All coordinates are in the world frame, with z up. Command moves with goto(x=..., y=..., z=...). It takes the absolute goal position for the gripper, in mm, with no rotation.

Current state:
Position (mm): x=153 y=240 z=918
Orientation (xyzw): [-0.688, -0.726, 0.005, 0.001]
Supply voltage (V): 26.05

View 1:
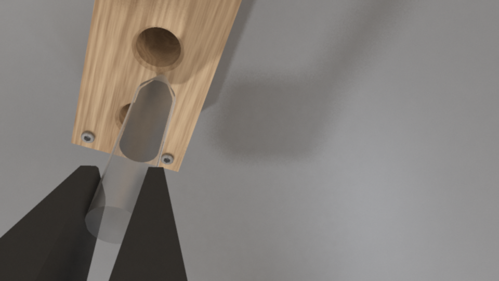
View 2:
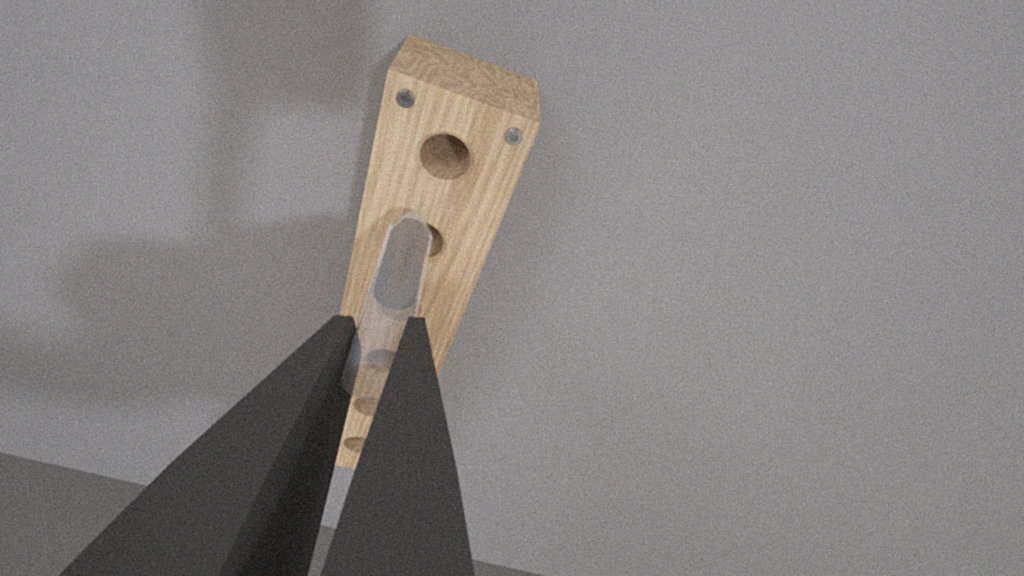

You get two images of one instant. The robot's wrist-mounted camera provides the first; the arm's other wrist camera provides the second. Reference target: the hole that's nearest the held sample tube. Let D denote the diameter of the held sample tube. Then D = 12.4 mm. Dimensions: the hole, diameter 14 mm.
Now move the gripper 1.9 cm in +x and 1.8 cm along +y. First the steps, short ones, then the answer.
Now at x=153 y=240 z=918
Move by x=19 y=18 z=0
x: 153 + 19 = 172
y: 240 + 18 = 258
z: 918 + 0 = 918
=> goto(x=172, y=258, z=918)

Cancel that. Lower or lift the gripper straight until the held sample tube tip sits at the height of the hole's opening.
goto(x=153, y=240, z=918)

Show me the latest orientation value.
[-0.688, -0.726, 0.005, 0.001]
